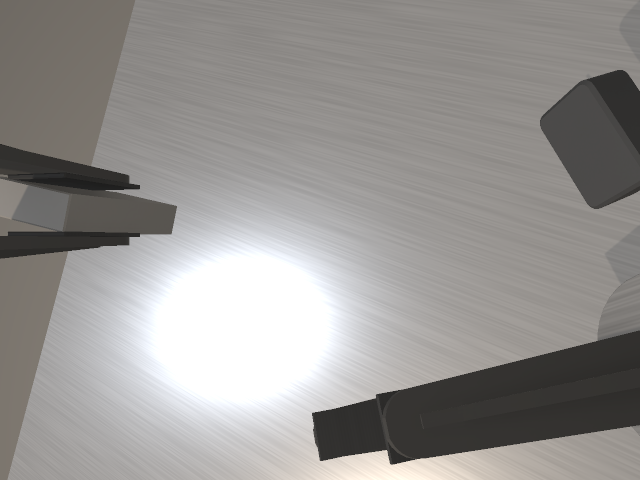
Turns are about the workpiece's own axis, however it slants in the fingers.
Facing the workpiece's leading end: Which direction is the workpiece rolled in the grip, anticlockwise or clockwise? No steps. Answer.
anticlockwise
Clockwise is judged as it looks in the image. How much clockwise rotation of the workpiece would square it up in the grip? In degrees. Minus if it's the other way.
-13
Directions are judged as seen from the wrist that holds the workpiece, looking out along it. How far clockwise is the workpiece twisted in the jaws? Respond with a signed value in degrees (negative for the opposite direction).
13
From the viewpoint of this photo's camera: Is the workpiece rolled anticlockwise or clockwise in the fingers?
clockwise
